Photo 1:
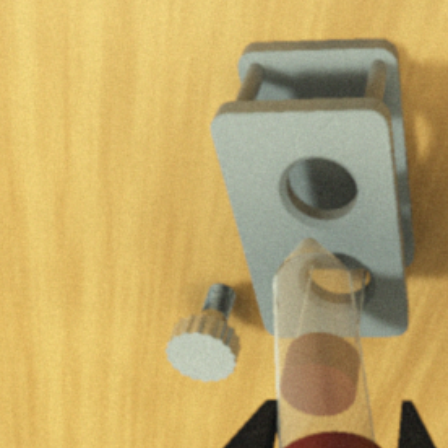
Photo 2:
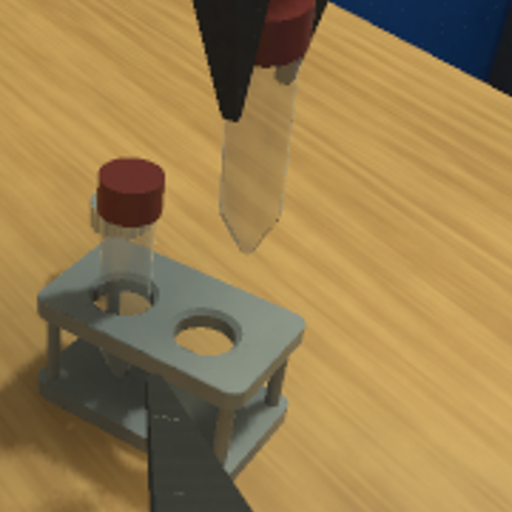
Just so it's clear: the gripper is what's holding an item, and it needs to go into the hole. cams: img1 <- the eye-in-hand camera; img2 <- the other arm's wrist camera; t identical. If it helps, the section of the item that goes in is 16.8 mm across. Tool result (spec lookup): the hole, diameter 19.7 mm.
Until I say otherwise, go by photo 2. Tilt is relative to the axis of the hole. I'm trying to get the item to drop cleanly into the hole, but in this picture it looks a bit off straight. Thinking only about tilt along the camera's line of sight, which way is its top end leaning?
Toward the camera
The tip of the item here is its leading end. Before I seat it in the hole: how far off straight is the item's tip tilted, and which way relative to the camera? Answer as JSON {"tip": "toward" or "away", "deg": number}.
{"tip": "away", "deg": 11}
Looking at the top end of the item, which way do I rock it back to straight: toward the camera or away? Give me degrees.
Away from the camera, 11°
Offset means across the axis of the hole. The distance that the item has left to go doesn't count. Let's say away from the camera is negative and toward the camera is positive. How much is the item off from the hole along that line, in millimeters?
+9 mm
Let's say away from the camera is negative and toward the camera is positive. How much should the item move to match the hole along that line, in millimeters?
-9 mm
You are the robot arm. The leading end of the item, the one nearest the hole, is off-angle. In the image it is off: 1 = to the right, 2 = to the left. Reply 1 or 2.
1
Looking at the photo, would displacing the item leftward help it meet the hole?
Yes
